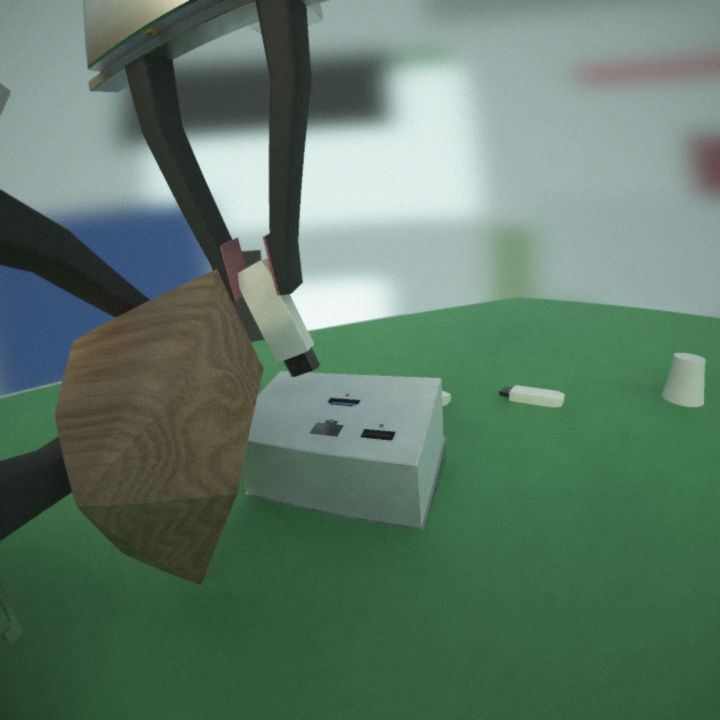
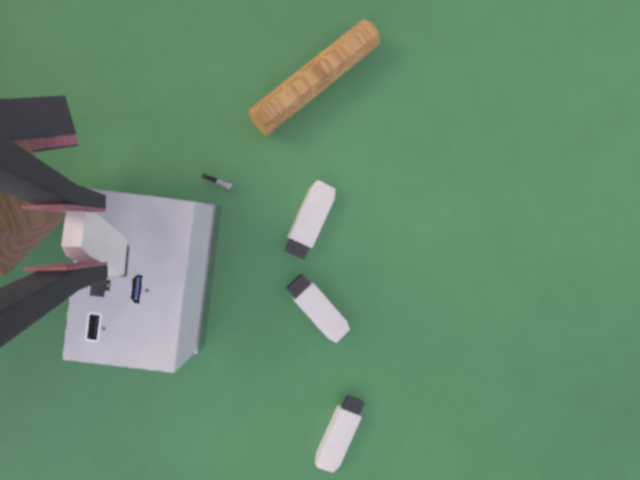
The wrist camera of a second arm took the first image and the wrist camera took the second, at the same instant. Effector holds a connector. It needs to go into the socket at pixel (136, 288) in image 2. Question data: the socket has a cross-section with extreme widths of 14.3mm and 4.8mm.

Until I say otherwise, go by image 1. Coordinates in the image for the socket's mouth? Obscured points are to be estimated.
[343, 402]
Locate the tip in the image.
[305, 372]
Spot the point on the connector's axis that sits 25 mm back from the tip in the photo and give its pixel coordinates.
[278, 320]
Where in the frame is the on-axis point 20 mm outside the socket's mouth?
[334, 362]
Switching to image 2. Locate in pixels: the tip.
[123, 261]
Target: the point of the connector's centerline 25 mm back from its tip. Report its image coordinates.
[102, 247]
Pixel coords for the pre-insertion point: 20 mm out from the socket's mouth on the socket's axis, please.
[117, 295]
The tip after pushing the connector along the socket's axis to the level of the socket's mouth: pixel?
[137, 259]
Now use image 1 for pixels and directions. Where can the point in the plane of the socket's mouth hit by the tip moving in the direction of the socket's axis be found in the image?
[312, 401]
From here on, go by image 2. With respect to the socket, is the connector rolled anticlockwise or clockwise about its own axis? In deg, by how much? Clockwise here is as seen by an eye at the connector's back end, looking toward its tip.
8 deg anticlockwise
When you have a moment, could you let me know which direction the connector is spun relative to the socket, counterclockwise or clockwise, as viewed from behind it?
Counterclockwise
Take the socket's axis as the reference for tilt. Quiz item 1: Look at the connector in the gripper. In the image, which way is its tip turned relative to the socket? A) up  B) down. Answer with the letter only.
B
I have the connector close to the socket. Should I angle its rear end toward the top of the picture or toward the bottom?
Bottom
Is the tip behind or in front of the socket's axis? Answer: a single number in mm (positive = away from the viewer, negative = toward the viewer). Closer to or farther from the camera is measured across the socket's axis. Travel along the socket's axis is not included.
-4
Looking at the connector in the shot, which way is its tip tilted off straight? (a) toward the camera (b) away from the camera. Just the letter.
b
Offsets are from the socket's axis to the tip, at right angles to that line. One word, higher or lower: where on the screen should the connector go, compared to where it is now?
lower
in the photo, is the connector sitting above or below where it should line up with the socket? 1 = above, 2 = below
1
